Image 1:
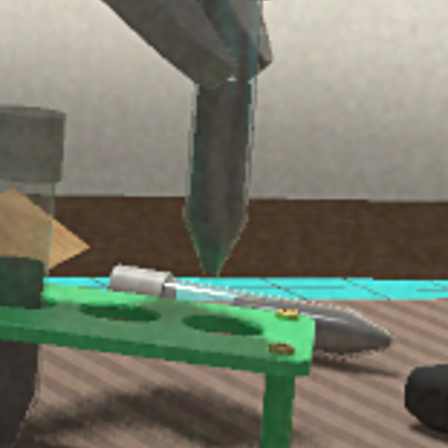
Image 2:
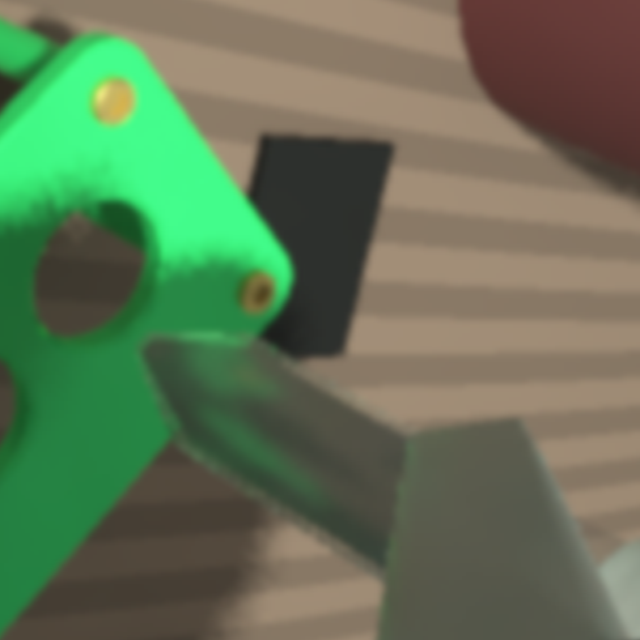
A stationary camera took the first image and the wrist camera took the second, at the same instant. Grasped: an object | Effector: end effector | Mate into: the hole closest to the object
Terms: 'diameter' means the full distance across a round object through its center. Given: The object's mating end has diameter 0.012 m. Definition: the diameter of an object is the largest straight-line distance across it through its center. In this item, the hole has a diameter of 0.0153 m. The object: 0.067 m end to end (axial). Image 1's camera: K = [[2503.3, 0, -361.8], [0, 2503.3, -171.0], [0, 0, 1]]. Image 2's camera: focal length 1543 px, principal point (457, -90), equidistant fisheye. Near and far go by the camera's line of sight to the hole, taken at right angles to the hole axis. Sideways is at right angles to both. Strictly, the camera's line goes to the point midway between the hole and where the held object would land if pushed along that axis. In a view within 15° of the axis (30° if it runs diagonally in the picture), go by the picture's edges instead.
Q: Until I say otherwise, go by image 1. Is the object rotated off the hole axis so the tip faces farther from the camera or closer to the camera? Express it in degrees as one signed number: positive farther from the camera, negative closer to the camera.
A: 0.0

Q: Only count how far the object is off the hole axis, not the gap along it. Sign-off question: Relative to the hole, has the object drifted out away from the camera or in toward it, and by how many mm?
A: In toward the camera, 1 mm

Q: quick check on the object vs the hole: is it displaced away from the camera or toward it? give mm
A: toward the camera, 1 mm

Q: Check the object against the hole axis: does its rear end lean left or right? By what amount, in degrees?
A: 0.0°

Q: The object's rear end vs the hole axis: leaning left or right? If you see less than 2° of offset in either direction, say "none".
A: none
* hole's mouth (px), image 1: (223, 325)
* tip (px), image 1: (210, 273)
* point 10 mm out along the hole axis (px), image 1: (227, 274)
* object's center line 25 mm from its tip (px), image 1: (220, 146)
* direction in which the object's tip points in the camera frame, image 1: [-0.07, 1.00, 0.04]
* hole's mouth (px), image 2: (102, 276)
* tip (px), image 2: (148, 347)
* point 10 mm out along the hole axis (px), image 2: (163, 315)
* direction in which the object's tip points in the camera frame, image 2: [-0.73, -0.19, 0.66]
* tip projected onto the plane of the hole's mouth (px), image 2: (88, 307)
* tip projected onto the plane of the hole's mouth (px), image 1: (206, 324)
